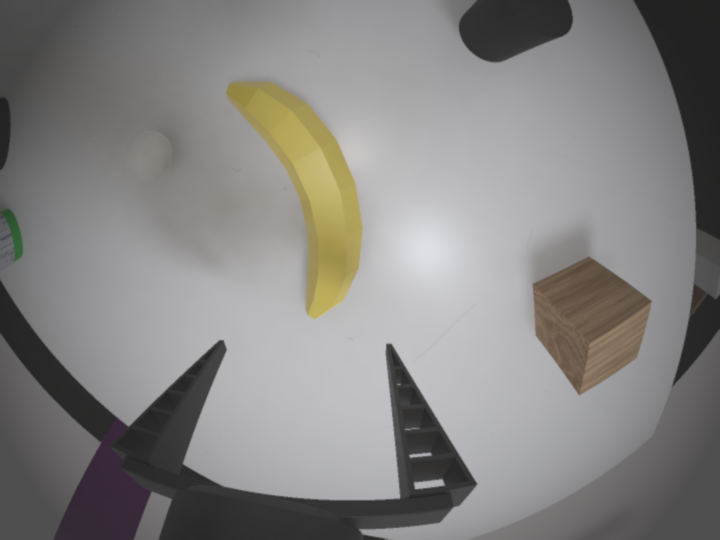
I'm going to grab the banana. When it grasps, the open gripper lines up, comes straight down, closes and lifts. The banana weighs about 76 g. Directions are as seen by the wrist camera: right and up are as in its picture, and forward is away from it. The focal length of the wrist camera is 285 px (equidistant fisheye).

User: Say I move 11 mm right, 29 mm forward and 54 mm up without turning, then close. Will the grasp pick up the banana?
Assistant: Yes.

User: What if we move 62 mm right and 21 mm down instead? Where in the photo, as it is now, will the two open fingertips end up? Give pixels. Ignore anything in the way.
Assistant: (339, 387) and (494, 377)

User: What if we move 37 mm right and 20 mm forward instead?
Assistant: (297, 340) and (444, 337)

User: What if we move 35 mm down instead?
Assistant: (232, 403) and (384, 410)

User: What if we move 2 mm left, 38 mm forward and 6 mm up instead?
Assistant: (246, 322) and (376, 323)
